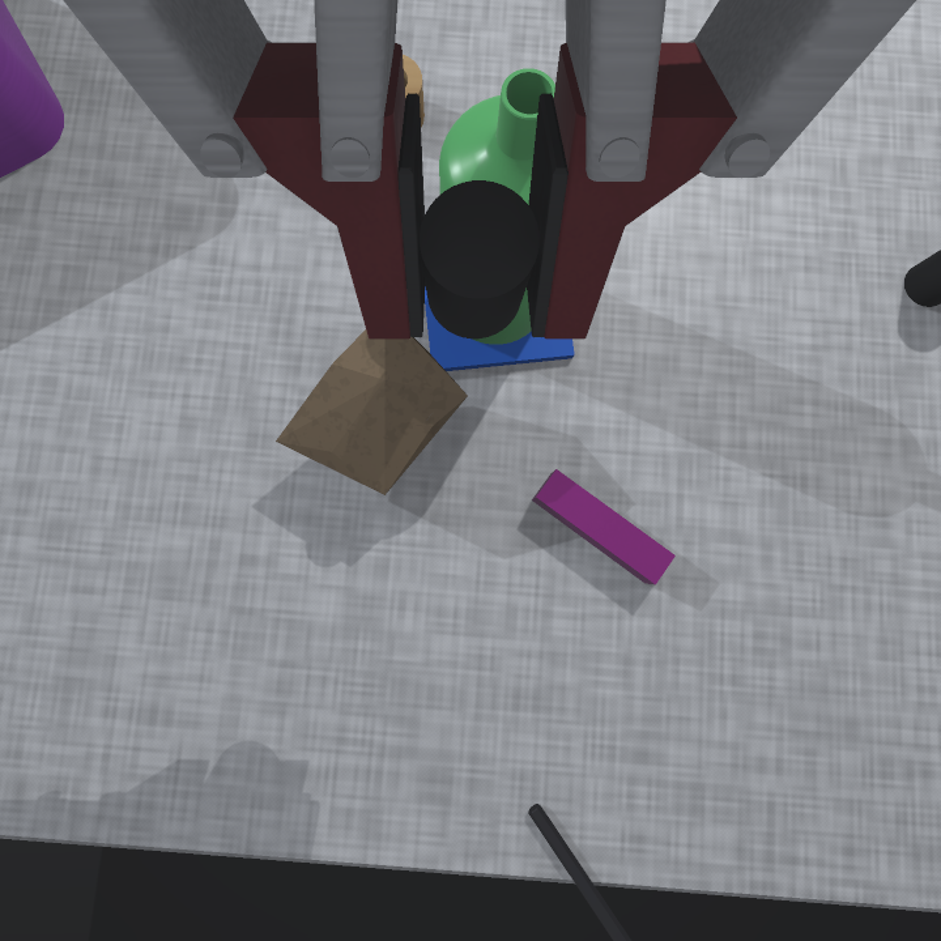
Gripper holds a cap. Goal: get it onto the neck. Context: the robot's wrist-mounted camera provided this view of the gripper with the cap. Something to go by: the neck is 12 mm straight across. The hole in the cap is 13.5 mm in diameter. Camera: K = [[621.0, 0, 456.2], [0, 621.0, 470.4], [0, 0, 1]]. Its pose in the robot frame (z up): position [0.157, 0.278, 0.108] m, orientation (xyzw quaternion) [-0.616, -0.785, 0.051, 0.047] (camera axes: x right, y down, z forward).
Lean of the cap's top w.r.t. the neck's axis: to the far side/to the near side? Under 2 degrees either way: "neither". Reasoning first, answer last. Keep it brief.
If it were straight, the cap would be seen about 24° from end-on
It's seen about 18° from end-on
Its top leans 24 - 18 = 6° to the near side, so its leading end points to the far side
Answer: near side
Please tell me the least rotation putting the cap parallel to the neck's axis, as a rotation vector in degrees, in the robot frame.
[1, -6, 0]
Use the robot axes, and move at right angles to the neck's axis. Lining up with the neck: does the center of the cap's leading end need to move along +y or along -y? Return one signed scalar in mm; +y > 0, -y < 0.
0.1
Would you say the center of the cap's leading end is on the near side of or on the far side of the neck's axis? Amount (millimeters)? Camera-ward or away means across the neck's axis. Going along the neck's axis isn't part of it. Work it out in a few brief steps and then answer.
Leading end at [474, 292], neck at [529, 93]
Gap along the axis ≈ 10.7 mm
Pushed straight on, it lands at [472, 314]
Its miss has a component of 227.4 px to the near side
Scale that way ≈ 4.53 px/mm
Offset = 227.4 / 4.53 = 50.2 mm
Answer: near side, 50.2 mm
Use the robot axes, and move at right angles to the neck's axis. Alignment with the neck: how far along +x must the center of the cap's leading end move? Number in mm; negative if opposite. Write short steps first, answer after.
Move right ≈ 5.0 mm, along [-0.10, 1.00, 0.00]
Move to the far side ≈ 50.2 mm, along [-1.00, -0.10, 0.00]
x: 5.0 × -0.1 + 50.2 × -1.0 = -50.7 mm
Answer: -50.7
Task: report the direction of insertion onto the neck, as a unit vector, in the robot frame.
[0.00, 0.00, -1.00]
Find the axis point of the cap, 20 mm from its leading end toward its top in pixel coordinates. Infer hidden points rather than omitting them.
[478, 249]
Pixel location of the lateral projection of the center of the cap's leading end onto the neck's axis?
[536, 52]
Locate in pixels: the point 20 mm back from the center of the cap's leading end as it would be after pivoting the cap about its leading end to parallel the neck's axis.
[479, 236]
